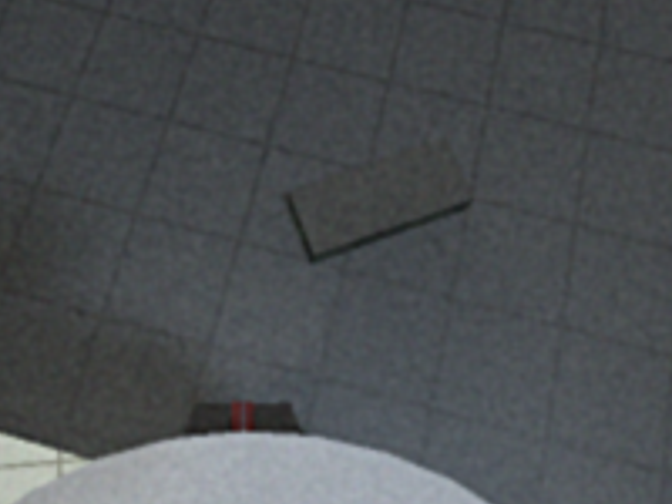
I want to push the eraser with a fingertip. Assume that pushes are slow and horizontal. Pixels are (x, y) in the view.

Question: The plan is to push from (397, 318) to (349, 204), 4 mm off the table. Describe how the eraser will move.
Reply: It slides, and turns clockwise by about 25° (seen from above).
